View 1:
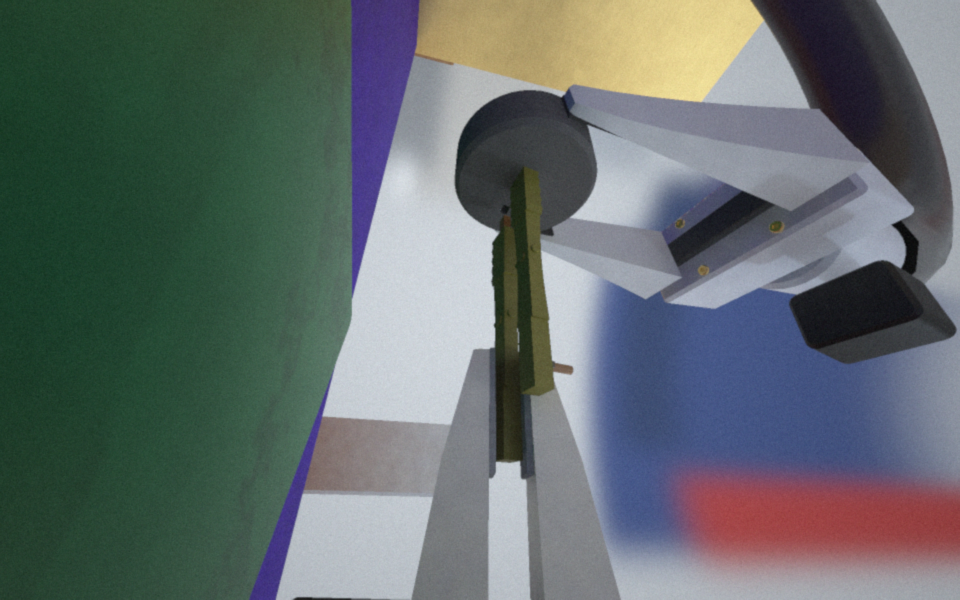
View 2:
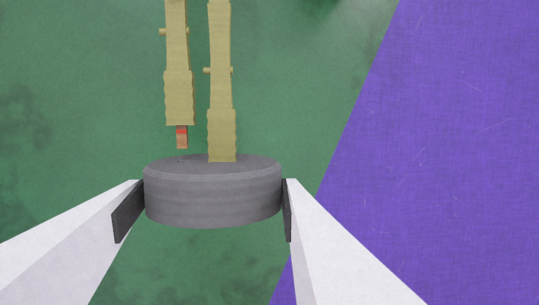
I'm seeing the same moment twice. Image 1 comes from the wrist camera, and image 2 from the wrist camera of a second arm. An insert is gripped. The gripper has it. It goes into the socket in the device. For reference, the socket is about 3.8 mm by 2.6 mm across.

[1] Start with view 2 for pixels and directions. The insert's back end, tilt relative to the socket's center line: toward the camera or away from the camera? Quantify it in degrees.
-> 0 deg
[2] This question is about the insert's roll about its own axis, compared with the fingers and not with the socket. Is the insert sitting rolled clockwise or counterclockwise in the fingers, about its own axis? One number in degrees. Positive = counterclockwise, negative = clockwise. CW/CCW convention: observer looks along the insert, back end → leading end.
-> -22
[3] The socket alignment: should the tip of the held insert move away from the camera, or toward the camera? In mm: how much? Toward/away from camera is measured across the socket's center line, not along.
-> 0.0 mm
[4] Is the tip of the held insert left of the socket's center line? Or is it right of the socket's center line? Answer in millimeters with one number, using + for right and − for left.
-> 0.0
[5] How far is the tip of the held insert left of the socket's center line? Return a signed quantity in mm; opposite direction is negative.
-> 0.0
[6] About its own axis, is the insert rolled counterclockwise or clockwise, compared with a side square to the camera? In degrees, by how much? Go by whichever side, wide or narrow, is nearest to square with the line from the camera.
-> Can't tell exactly from this view: somewhere between 49 deg clockwise and 3 deg clockwise. I'd look again from closer, or from another side.
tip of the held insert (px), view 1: (504, 218)
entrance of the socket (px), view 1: (504, 209)
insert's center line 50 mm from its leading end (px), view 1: (506, 350)
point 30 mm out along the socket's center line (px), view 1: (506, 277)
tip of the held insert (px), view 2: (182, 148)
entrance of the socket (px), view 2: (183, 161)
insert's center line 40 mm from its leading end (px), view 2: (177, 31)
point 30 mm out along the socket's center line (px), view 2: (180, 75)
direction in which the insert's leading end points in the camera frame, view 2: [0.01, 0.99, 0.15]
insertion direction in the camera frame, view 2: [0.00, 0.99, 0.15]
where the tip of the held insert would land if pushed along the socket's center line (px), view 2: (183, 161)
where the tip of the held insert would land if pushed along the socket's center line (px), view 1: (504, 209)
